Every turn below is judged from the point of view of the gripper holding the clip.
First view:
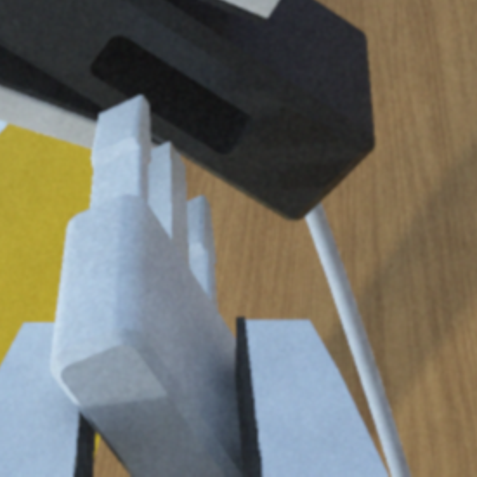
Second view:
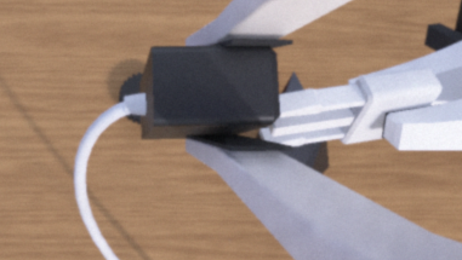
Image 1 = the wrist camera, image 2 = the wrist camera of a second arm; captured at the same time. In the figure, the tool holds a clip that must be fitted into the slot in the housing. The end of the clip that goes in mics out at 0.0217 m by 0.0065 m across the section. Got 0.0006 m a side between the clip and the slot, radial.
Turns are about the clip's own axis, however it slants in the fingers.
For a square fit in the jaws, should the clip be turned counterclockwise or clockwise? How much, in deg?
27° clockwise
